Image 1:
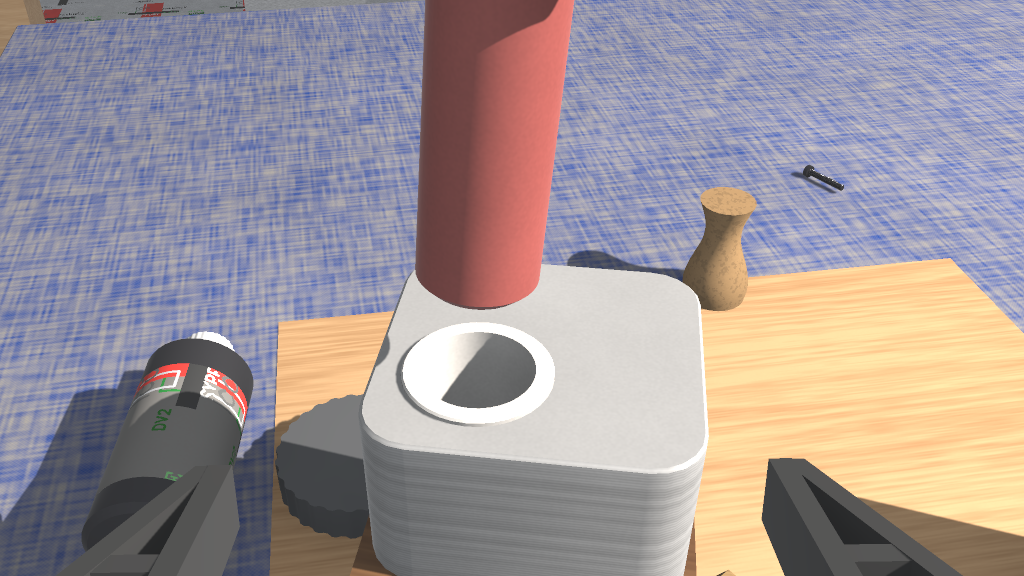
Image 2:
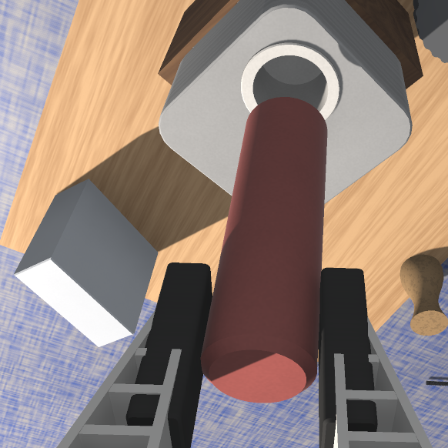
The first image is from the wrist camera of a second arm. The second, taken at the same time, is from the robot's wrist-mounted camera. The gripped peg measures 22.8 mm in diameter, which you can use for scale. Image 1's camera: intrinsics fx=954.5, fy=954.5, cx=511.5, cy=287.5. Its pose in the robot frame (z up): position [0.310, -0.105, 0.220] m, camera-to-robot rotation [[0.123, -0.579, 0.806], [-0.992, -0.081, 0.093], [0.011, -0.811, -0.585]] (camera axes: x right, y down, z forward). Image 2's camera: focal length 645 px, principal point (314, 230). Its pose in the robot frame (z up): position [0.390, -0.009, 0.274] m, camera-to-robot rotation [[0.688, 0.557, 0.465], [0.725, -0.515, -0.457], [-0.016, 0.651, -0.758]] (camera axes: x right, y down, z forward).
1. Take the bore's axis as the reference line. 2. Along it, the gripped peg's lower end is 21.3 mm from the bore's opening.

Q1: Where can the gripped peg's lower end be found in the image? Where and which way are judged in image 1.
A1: (476, 280)
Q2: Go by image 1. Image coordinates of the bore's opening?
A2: (478, 368)
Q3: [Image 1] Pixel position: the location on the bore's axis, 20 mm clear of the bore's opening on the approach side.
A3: (476, 285)
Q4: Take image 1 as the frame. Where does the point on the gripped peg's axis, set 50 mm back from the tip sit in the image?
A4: (498, 11)
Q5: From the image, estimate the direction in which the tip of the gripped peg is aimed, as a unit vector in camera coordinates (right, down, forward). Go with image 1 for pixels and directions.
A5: [-0.09, 0.83, 0.56]
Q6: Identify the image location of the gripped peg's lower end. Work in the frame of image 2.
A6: (287, 127)
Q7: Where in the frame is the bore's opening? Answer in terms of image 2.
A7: (290, 90)
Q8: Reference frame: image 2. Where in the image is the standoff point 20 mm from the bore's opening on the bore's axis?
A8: (287, 125)
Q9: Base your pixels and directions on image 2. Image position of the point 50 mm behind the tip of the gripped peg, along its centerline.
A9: (271, 260)
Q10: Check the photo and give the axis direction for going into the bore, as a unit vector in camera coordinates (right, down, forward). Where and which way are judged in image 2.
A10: [0.02, -0.65, 0.76]
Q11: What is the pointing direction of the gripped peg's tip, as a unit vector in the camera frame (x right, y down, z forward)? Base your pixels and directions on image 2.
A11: [0.04, -0.71, 0.70]
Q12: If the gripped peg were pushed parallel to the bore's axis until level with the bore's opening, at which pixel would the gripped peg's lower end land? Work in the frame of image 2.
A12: (290, 90)
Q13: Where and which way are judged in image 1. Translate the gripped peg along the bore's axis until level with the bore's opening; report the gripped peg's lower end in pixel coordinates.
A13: (477, 368)
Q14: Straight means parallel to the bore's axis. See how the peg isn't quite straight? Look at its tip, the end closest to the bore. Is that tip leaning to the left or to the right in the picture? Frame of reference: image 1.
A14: Left
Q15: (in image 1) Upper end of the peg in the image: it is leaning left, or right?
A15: right
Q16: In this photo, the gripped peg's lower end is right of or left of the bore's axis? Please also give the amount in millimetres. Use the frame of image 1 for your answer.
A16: 0.0 mm
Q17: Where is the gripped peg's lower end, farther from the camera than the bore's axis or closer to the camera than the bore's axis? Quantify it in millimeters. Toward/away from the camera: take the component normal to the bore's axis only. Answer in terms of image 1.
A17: 0.0 mm
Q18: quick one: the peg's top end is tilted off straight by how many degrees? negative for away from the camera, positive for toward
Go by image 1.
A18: -1.6°
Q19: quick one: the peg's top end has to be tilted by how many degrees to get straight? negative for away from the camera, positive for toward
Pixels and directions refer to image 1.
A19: +1.6°
